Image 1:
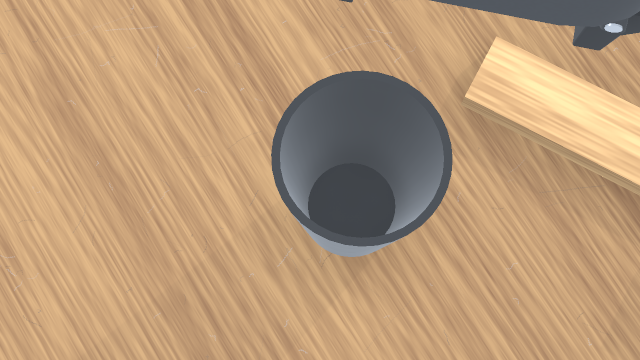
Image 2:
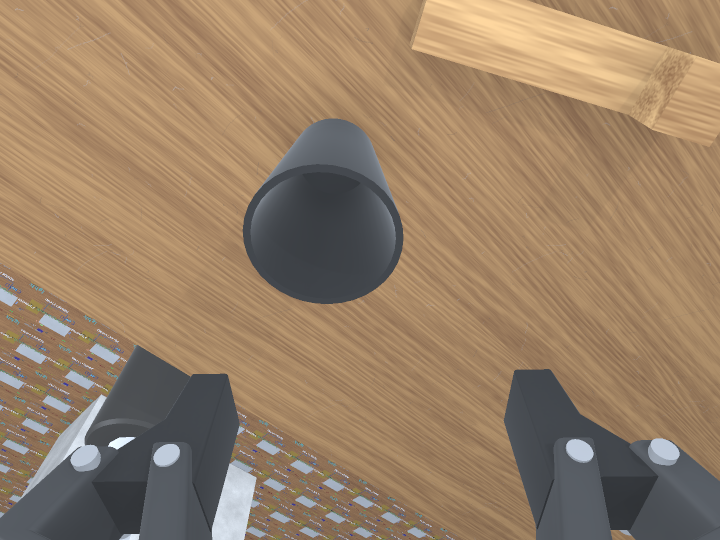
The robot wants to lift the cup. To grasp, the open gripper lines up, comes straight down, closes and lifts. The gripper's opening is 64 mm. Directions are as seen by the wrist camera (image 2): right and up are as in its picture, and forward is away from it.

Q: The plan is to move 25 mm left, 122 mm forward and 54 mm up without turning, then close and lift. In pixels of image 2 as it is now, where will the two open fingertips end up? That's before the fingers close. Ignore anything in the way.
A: [246, 222] and [378, 219]

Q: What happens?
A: A finger hits the cup on the way in.

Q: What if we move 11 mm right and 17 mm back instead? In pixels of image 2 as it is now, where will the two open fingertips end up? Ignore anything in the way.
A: [264, 424] and [590, 420]

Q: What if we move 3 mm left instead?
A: [220, 400] and [494, 397]

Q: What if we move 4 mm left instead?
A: [216, 400] and [490, 397]

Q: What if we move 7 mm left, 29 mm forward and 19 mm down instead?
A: [234, 439] and [453, 436]

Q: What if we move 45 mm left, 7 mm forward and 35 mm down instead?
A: [61, 533] and [319, 531]

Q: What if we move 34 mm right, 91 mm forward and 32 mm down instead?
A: [371, 419] and [523, 417]

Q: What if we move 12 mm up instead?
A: [234, 349] and [508, 345]

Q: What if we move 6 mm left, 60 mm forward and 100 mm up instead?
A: [261, 75] and [440, 71]
